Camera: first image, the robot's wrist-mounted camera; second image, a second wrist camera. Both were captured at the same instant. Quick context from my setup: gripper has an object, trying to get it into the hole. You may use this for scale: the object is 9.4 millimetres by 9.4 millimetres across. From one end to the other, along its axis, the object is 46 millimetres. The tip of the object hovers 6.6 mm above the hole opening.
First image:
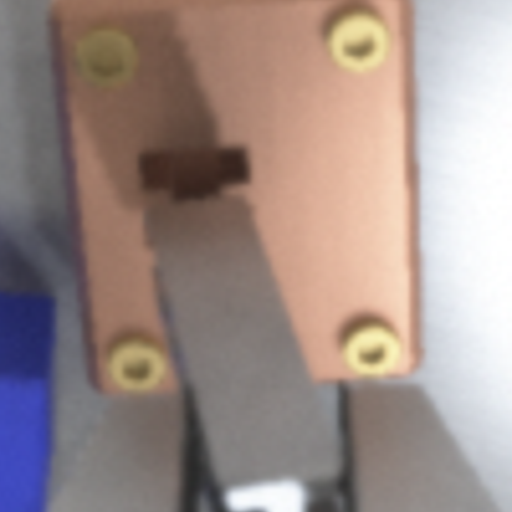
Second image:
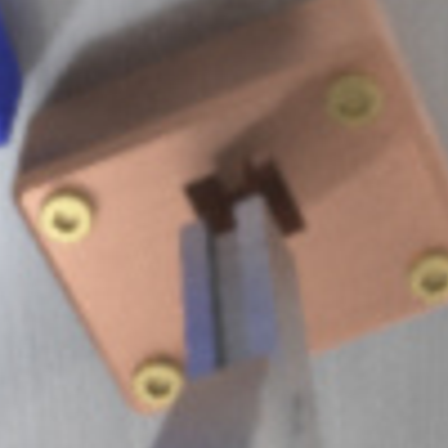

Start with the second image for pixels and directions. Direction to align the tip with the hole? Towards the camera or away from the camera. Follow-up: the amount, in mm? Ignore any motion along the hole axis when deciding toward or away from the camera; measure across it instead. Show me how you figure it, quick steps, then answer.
The second image: tip at [237, 240], hole at [244, 207]
The first image: tip at [197, 239], hole at [196, 198]
Let g be the gap along the axis, d the offset away from the second image's camera, and s the offset to the right in the second image
s ≈ -0.9 mm
In the second image it looks 3.4 mm out along the axis: 0.46 g + 0.89 d = 3.4
In the first image it looks 0.1 mm across the axis (right is positive): 0.95 d + 0.32 s = 0.1
Solving: g = 6.6 mm, d = 0.4 mm
Final answer: Towards, 0.4 mm

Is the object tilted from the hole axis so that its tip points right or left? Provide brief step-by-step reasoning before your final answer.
Tip at [237, 240]
10 mm back along its center line: [242, 298]
If it were straight, that would be at [238, 287]
The difference has a component of 4.2 px right
At about 9.92 px/mm, that's 4.2 / 9.92 = 0.4 mm
Its tail end leans asin(0.4 / 10) = 2° that way, so its tip points left
Final answer: Left

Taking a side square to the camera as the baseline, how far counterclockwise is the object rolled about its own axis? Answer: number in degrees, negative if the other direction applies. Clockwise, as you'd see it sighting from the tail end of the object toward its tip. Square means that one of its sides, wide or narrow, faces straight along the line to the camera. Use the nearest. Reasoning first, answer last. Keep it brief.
Across its tip, its midline runs from [202, 253] to [272, 226]
Square to the camera, that would run from [199, 243] to [275, 236]
So it's rolled about 19° counterclockwise
Final answer: +19

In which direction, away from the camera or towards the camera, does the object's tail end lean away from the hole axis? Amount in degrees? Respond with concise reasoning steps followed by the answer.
Tip at [237, 240]
10 mm back along its center line: [242, 298]
If it were straight, that would be at [238, 287]
The difference has a component of 11.2 px away from the camera
At about 8.49 px/mm, that's 11.2 / 8.49 = 1.3 mm
Its tail end leans asin(1.3 / 10) = 7° that way, so its tip points towards the camera
Final answer: Away, 7 degrees

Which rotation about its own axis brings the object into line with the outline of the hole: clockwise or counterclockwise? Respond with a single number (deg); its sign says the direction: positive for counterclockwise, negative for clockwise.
0
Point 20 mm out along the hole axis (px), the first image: [197, 302]
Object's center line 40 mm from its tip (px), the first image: [272, 485]
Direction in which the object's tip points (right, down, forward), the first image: [-0.17, -0.29, 0.94]
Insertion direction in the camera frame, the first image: [-0.03, -0.29, 0.96]
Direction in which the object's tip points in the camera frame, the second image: [-0.07, -0.45, 0.89]
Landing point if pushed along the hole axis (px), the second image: [236, 211]
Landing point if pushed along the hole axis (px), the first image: [197, 207]

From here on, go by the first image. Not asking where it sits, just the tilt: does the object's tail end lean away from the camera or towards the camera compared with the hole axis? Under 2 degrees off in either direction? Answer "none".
none
